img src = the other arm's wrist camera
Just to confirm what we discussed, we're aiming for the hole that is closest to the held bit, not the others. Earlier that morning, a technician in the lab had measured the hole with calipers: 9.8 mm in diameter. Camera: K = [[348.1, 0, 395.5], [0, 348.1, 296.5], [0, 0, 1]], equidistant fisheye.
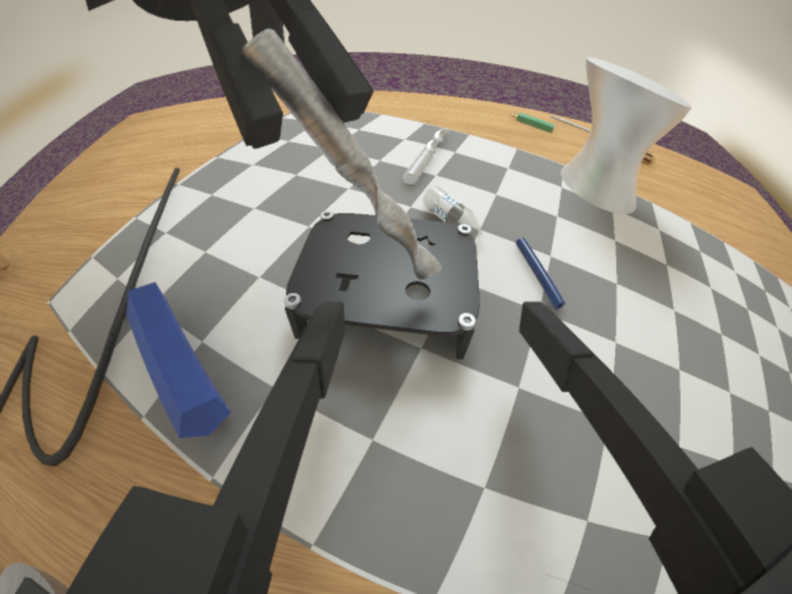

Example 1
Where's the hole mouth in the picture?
[417, 290]

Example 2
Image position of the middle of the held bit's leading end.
[429, 272]

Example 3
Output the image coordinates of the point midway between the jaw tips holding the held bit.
[312, 119]

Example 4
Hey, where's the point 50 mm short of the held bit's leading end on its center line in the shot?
[349, 160]

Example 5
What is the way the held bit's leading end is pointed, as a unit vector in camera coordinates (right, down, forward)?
[0.50, 0.58, 0.64]

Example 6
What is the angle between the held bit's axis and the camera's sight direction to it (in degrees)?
49.9 degrees

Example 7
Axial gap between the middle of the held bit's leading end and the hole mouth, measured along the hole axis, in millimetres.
12.0 mm

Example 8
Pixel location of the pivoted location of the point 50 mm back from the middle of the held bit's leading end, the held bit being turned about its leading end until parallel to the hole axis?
[449, 142]

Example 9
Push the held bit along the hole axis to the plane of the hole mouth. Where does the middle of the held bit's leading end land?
[426, 294]

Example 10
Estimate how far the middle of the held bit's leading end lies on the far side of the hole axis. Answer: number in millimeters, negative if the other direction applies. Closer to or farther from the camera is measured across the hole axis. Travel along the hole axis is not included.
-1.4

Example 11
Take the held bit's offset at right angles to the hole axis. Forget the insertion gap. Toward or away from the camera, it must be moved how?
Away from the camera

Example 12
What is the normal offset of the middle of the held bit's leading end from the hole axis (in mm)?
3.7 mm
